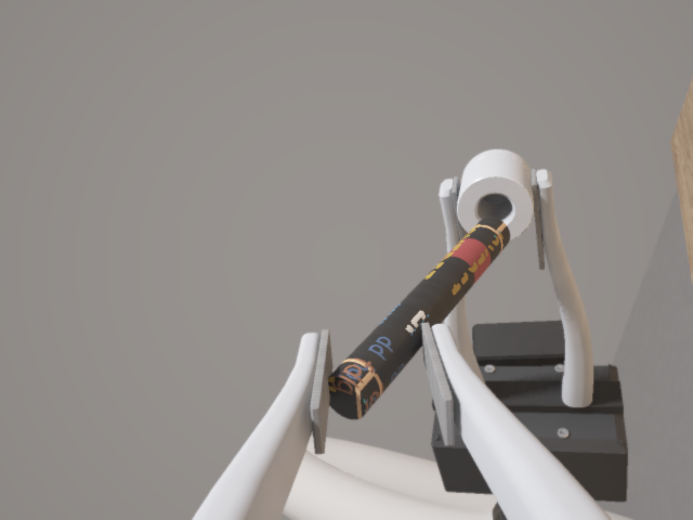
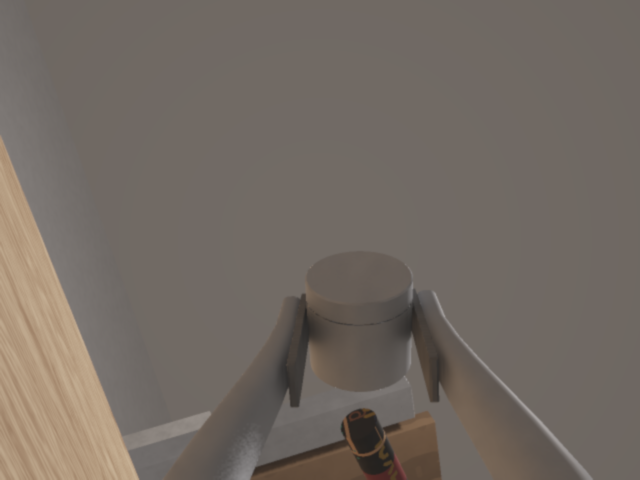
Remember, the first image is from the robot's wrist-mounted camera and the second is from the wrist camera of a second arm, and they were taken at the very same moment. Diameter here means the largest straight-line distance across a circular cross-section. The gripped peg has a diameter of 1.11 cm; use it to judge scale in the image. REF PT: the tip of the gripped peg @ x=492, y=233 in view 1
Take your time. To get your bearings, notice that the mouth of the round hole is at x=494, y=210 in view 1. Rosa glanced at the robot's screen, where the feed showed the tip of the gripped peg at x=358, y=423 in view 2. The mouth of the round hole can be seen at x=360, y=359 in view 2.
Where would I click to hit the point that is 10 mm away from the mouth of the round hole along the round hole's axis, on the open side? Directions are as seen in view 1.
x=493, y=223

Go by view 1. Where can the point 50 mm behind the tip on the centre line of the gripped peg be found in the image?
x=418, y=315

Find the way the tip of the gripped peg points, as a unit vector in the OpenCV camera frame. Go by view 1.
[0.54, -0.44, 0.72]

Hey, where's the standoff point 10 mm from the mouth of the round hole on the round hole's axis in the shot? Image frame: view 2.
x=360, y=389

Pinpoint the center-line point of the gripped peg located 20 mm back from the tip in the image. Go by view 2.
x=381, y=467

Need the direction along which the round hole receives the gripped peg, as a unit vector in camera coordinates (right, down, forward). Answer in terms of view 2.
[-0.05, -0.90, -0.44]

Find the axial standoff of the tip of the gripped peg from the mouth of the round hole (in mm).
26.4 mm

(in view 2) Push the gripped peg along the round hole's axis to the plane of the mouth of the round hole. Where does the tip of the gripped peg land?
x=356, y=348

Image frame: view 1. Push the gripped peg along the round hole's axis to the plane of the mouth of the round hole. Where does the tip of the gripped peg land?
x=495, y=197

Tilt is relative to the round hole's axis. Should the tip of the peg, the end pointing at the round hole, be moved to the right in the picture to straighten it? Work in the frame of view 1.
No

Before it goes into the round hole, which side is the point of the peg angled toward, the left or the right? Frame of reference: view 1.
It's angled toward the right.

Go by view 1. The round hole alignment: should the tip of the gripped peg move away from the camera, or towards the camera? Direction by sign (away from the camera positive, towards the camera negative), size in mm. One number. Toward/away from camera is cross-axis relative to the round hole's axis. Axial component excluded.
4.9

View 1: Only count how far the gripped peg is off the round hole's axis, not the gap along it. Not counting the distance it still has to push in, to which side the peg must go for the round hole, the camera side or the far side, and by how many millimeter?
To the far side, 4.9 mm.

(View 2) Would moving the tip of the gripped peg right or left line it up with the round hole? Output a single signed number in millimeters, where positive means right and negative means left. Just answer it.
0.8

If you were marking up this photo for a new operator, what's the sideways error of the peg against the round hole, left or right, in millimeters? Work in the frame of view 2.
Left, 0.8 mm

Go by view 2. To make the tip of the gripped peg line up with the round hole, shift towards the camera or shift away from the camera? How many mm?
Towards, 4.9 mm

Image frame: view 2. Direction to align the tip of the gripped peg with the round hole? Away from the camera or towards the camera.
Towards

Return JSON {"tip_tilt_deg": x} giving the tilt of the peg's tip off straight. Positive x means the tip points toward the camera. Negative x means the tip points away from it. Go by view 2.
{"tip_tilt_deg": 4}

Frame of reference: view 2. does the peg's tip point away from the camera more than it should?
no
